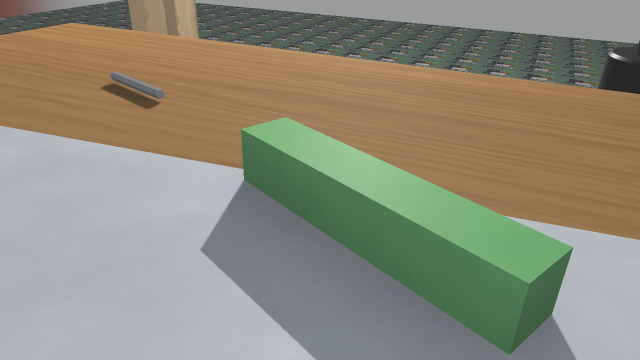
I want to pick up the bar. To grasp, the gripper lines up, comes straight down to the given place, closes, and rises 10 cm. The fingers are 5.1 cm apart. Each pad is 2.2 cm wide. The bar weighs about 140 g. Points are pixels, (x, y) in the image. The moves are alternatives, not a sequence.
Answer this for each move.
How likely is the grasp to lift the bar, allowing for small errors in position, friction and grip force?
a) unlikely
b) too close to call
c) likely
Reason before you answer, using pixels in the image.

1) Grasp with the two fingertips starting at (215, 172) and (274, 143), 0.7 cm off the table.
Way in: clear.
The fingers overlap it by 2.3 cm from their tips.
They only catch its edge, so the first finger pushes it aside.
Answer: a

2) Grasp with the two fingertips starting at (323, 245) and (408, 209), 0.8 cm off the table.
Way in: clear.
The fingers overlap it by 2.3 cm from their tips.
Width at the pads: 3.1 cm
Once gripped, the pads press on it head-on.
Weight: about 140 g
Center of mass: (368, 205), 0.4 cm horizontally from the middle of where it's gripped
The pads can hold that.
Answer: c

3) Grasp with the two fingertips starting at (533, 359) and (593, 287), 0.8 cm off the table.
Way in: clear.
The fingers overlap it by 2.3 cm from their tips.
Width at the pads: 2.9 cm
Once gripped, the pads press on it head-on.
Weight: about 140 g
Center of mass: (368, 205), 8.2 cm horizontally from the middle of where it's gripped
The pads can hold that.
Answer: c

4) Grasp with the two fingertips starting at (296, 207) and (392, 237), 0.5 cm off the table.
Way in: a finger hits the bar at (407, 177).
Answer: a

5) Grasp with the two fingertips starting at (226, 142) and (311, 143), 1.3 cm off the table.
Way in: clear.
The fingers overlap it by 1.7 cm from their tips.
They only catch its edge, so the first finger pushes it aside.
Answer: a

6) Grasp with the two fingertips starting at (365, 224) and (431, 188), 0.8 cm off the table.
Way in: a finger hits the bar at (388, 189).
Answer: a
